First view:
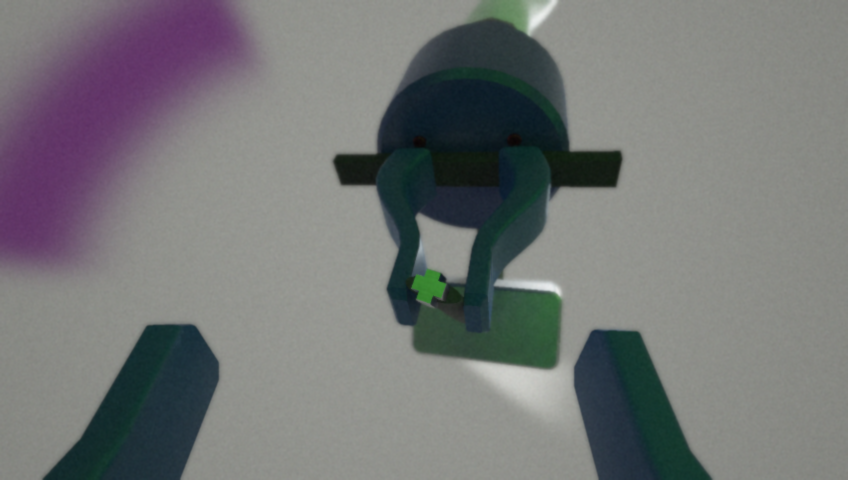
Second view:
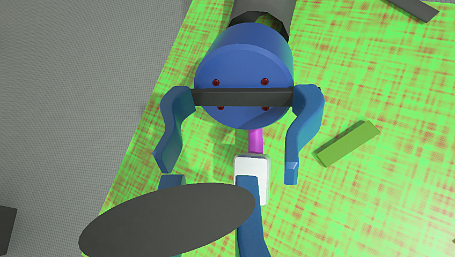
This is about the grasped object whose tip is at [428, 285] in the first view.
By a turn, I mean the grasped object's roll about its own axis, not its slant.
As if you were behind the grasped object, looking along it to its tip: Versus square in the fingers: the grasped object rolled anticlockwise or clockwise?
Anticlockwise
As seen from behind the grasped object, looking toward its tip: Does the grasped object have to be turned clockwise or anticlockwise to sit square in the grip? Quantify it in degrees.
14 deg clockwise
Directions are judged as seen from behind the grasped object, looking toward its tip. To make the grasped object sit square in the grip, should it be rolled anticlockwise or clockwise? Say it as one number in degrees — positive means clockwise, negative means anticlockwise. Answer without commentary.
14
